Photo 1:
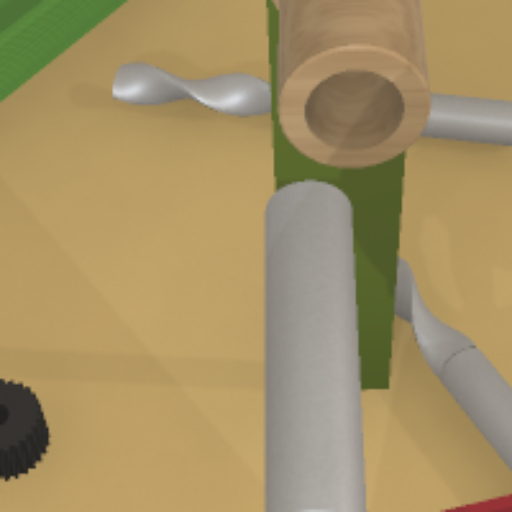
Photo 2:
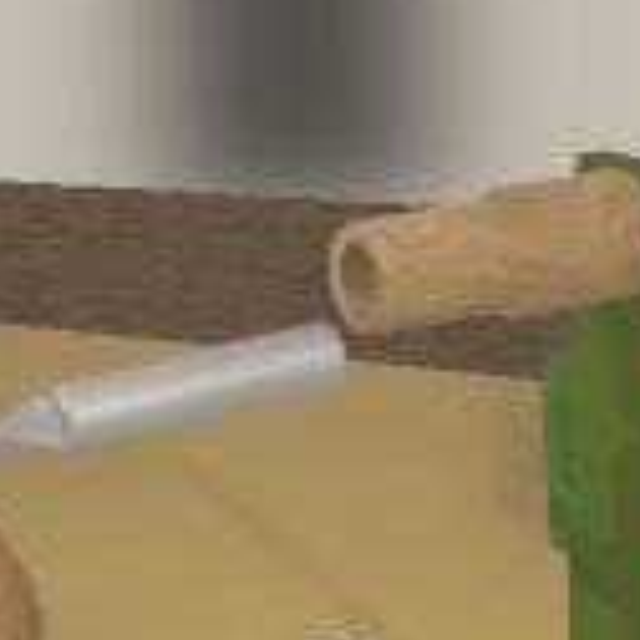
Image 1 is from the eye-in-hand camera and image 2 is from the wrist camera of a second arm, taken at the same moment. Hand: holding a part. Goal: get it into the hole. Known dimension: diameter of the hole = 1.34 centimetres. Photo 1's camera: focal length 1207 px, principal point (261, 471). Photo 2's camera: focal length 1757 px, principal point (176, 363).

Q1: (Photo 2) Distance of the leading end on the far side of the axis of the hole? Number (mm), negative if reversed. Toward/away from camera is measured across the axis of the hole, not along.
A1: 10.8

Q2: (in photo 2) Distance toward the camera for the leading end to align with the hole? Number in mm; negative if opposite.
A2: 10.8

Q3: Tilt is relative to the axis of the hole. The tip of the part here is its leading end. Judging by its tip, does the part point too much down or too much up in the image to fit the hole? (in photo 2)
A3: up

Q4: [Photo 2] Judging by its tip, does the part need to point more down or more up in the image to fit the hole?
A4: down
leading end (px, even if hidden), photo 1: (308, 205)
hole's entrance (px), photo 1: (354, 111)
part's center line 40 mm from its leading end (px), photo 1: (314, 437)
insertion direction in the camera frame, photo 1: [0.01, -0.83, 0.56]
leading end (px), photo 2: (333, 353)
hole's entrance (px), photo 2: (358, 279)
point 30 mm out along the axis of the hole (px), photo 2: (207, 306)
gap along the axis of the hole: 1.9 mm
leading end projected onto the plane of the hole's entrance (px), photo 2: (341, 351)
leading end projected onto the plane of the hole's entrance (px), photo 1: (308, 196)
